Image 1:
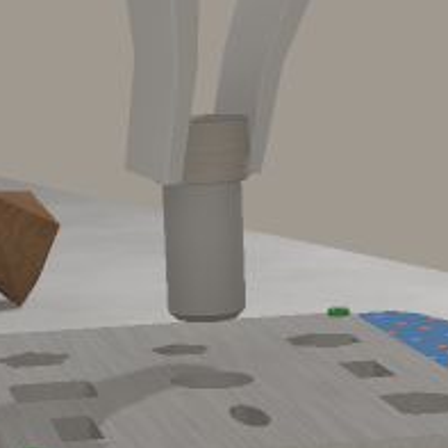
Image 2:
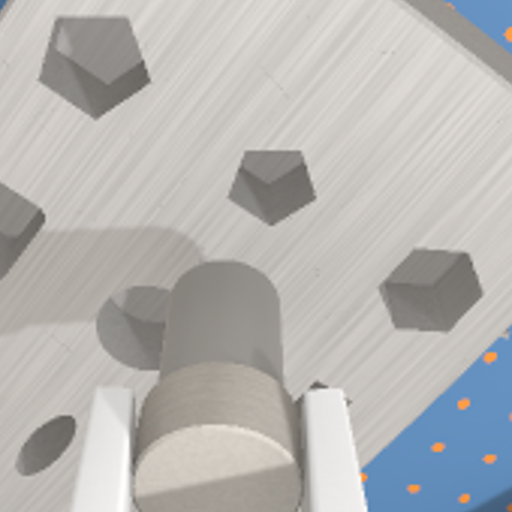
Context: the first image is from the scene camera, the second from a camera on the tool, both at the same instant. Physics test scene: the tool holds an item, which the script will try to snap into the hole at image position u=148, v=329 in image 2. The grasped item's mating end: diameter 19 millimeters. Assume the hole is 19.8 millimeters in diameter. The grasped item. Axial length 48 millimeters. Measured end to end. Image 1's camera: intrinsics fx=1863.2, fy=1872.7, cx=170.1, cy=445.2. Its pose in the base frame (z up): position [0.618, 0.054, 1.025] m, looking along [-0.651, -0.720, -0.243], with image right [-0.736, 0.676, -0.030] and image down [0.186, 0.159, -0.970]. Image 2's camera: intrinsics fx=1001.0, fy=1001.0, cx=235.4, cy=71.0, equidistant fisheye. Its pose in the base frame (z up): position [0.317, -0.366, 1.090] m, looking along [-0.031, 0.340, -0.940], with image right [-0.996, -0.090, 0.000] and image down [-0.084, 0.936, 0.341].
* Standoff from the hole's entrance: 11.3 mm
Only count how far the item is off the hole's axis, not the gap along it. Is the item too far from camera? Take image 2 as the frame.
No
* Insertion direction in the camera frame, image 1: [0.03, 0.97, 0.24]
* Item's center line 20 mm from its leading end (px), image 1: (203, 234)
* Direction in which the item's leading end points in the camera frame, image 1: [0.05, 0.97, 0.25]
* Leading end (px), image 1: (207, 316)
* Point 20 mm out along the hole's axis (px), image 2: (139, 394)
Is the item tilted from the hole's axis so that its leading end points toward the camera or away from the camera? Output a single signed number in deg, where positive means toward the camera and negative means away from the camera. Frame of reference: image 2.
0
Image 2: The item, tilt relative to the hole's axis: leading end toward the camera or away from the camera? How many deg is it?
0°
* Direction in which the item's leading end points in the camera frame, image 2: [0.01, -0.33, 0.94]
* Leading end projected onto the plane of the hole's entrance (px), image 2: (225, 267)
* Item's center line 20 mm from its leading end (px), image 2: (221, 370)
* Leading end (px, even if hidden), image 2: (224, 301)
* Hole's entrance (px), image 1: (212, 379)
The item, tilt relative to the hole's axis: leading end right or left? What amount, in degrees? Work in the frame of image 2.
1° right
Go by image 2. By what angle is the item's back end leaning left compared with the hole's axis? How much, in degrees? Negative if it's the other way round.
1
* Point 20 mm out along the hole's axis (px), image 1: (210, 295)
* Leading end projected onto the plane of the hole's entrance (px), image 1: (208, 362)
